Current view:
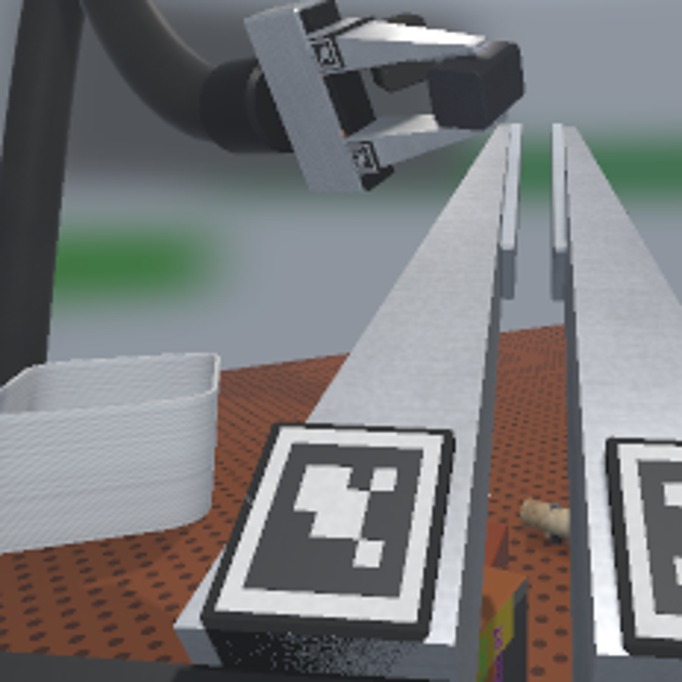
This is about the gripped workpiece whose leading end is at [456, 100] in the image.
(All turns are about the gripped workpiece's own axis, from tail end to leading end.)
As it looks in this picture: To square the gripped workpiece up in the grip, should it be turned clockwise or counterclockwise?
counterclockwise
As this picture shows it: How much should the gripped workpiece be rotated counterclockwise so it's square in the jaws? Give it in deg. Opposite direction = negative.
10
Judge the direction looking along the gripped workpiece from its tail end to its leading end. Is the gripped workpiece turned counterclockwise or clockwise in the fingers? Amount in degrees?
counterclockwise, 10°
